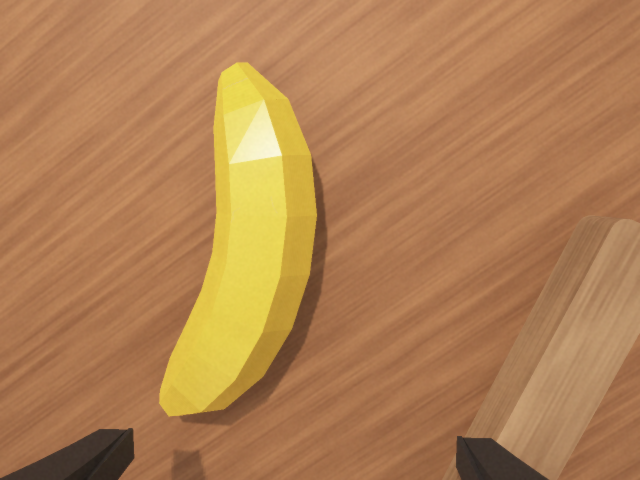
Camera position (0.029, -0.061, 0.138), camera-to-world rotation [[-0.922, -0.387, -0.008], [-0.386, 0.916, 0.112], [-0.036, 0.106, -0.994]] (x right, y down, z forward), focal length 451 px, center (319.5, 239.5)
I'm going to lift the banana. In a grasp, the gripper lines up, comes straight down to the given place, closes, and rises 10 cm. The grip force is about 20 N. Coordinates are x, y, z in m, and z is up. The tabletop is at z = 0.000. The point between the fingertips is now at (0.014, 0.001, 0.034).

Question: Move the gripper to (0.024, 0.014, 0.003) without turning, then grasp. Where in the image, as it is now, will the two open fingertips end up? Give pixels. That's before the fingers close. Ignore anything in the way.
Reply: (134, 413) and (383, 418)

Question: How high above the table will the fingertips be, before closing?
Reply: 0.003 m

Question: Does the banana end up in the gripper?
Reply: No.

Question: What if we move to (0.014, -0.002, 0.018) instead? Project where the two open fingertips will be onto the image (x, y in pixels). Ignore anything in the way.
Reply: (162, 402) and (445, 408)
